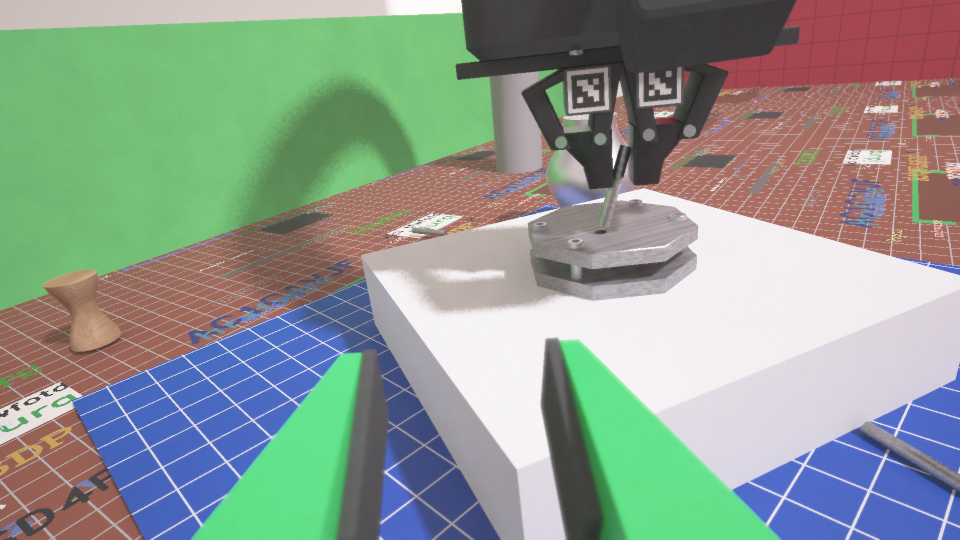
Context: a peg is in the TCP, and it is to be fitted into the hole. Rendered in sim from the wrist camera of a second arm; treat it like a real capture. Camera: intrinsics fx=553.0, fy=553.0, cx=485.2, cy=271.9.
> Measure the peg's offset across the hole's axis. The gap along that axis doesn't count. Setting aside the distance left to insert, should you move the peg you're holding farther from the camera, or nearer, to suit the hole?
Farther
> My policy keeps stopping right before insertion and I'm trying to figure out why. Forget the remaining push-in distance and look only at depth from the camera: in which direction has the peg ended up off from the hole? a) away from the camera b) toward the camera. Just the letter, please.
b
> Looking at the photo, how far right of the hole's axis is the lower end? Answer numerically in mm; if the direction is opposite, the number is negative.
1
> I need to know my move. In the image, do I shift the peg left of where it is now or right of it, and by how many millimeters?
Left of it, 1 mm
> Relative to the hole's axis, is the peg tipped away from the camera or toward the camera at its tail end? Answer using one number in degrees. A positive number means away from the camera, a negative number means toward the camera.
8
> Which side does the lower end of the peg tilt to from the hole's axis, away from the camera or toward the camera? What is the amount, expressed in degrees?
Toward, 8 deg
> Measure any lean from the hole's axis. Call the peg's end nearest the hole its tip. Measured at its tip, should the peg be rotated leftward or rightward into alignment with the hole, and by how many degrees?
Rightward, 17°
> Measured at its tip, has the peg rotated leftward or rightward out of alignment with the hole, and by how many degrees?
Leftward, 17°
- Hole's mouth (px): x=600, y=232
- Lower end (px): x=603, y=225
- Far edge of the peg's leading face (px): x=602, y=224
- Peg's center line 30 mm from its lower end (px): x=623, y=155
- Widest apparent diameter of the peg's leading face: 12 px
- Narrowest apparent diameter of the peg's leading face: 2 px
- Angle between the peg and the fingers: 18 deg
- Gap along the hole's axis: 4 mm
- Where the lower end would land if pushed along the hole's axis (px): x=603, y=233
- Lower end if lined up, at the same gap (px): x=600, y=224
